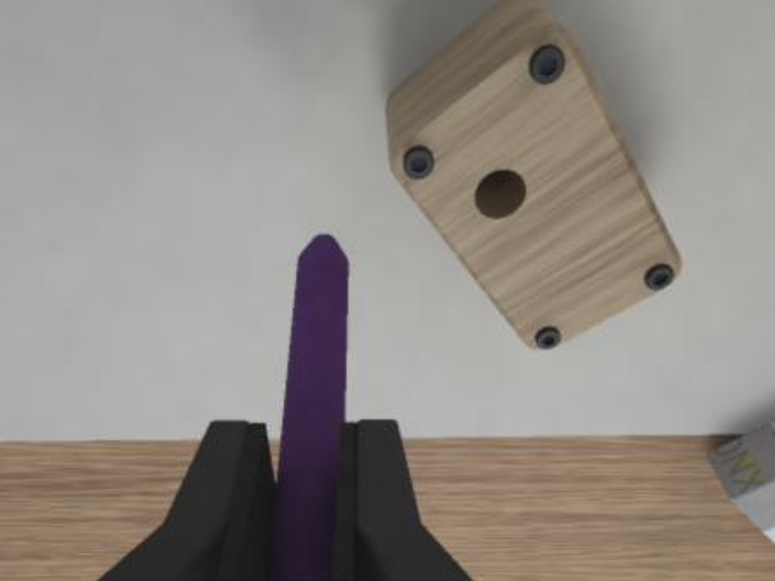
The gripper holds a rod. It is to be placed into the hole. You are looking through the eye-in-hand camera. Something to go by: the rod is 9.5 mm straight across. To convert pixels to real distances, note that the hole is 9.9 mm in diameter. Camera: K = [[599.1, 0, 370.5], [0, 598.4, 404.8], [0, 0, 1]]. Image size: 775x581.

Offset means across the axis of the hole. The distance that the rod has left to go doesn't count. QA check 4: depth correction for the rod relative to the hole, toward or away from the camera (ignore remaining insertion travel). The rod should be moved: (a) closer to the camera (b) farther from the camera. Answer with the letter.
a
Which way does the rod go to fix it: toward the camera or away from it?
Toward the camera, 0.7 mm.
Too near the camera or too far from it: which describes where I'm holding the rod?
Too far from it.
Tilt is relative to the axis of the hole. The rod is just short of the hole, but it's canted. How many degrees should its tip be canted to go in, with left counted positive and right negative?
+1.9°
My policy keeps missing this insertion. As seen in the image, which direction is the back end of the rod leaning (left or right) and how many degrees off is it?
Left, 1.9 degrees
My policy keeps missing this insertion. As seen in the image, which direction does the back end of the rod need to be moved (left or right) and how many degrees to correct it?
Right, 1.9 degrees
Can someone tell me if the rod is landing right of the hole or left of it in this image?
It's landing left of it.
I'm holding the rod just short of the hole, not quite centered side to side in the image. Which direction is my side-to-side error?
Leftward.
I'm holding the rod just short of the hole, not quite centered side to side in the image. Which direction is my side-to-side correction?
Rightward.
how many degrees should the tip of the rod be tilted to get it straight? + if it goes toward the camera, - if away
-10.9°
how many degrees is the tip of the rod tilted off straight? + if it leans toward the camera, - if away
+10.9°
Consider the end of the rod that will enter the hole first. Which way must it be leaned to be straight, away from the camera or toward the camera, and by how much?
Away from the camera, 10.9°
